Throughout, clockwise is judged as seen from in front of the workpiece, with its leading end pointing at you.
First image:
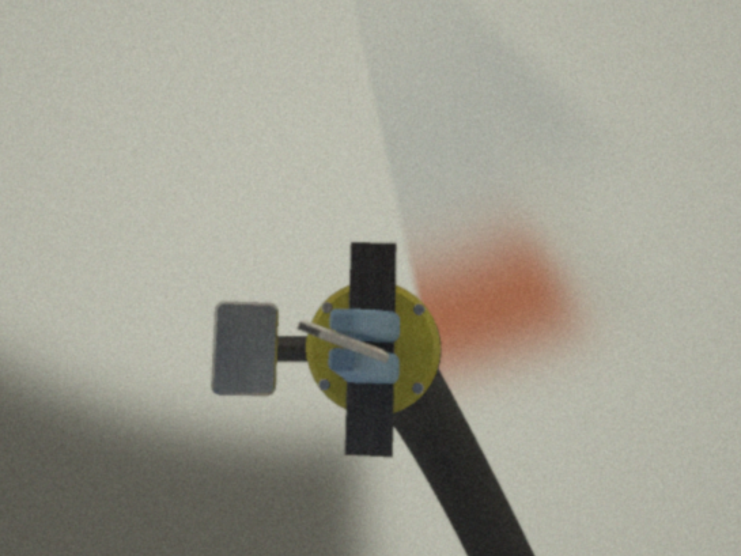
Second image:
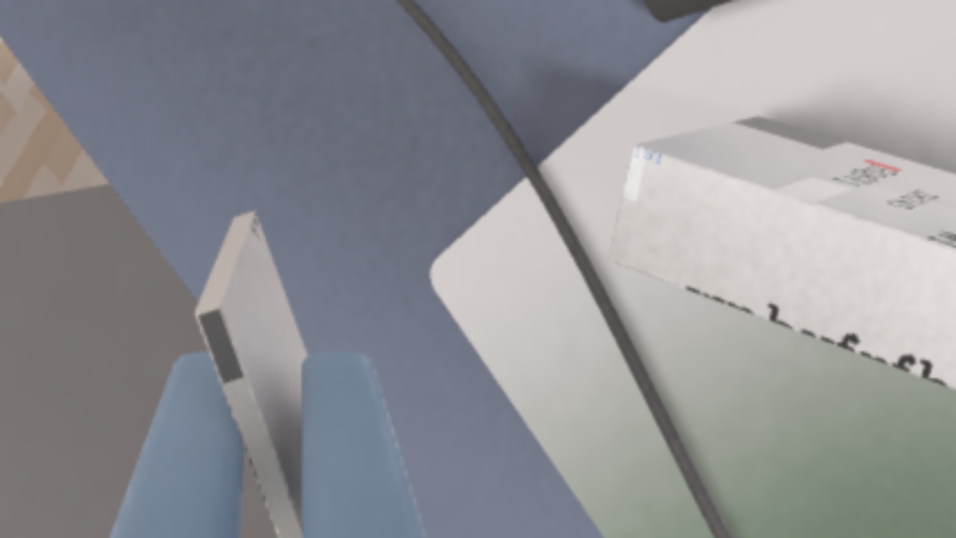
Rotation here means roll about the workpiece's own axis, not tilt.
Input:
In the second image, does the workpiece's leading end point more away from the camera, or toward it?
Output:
away
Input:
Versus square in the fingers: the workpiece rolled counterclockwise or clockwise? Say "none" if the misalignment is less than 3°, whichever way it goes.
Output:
clockwise
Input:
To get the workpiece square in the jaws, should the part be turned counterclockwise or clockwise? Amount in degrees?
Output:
19.0° counterclockwise
